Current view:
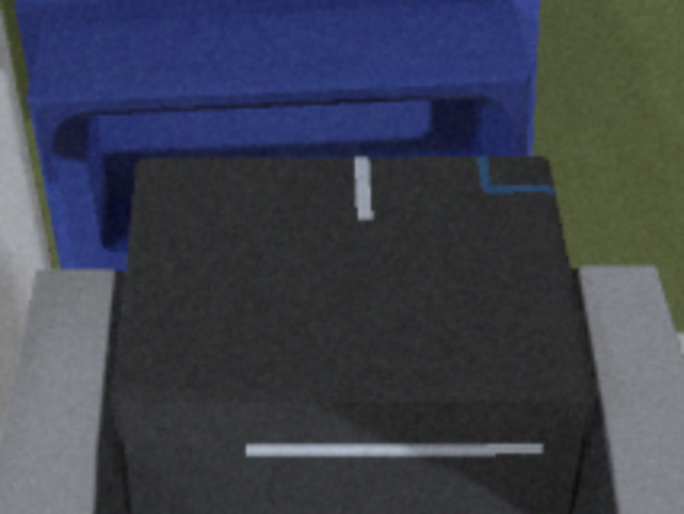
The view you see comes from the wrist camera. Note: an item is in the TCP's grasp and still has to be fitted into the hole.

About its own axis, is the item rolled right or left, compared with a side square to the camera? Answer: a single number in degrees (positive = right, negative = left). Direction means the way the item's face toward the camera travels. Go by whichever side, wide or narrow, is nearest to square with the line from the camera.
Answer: 3
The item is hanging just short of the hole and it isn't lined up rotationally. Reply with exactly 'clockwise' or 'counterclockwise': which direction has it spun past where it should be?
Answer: clockwise
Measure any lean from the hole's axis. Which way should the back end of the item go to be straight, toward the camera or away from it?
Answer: Toward the camera, by 3°.
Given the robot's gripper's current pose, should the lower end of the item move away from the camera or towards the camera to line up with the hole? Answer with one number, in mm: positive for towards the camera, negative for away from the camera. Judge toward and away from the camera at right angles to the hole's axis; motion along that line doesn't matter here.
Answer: -2
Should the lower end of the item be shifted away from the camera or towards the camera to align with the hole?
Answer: Away
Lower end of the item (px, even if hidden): (341, 217)
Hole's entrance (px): (284, 195)
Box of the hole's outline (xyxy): [75, 113, 485, 270]
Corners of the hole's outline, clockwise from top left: (75, 132), (485, 113), (482, 254), (99, 270)
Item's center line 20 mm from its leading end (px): (350, 430)
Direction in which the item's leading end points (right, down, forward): [0.01, -0.64, 0.77]
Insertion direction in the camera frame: [0.01, -0.59, 0.80]
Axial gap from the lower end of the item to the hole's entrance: 5 mm
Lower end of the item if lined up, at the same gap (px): (285, 237)
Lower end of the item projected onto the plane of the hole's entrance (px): (339, 175)
